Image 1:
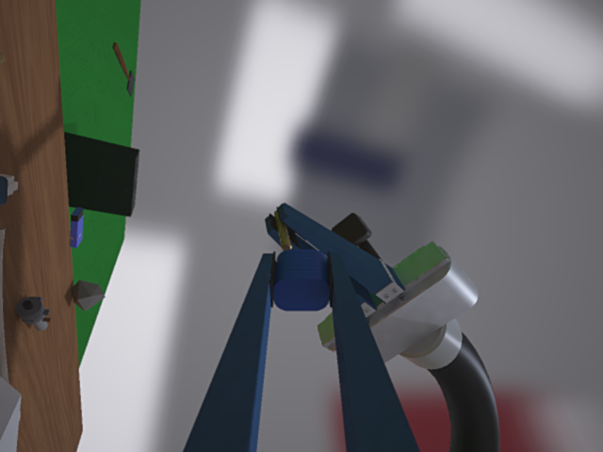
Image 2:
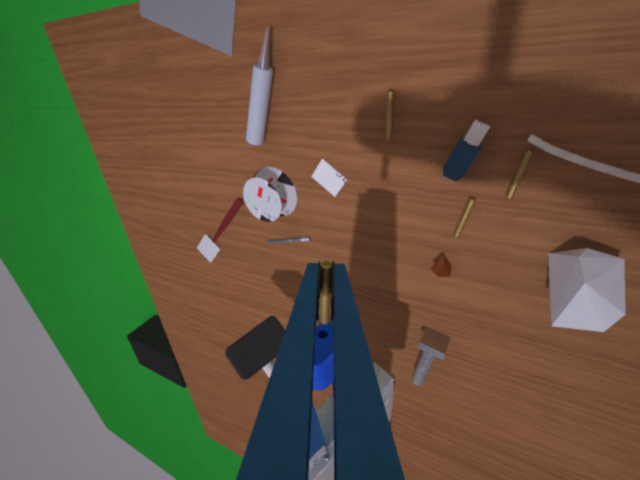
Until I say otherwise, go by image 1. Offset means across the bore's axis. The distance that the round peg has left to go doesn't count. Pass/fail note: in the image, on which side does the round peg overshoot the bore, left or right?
Left

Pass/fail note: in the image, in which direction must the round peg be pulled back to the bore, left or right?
Right

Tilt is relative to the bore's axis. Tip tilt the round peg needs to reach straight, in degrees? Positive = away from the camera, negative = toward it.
-3°

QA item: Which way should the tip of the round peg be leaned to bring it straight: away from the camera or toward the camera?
The tip should be leaned 3° toward the camera.

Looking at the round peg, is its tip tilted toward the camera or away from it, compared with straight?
away

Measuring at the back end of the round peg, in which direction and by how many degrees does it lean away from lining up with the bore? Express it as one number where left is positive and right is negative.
+11°

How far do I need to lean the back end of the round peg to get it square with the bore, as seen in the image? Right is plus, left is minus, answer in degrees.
11°
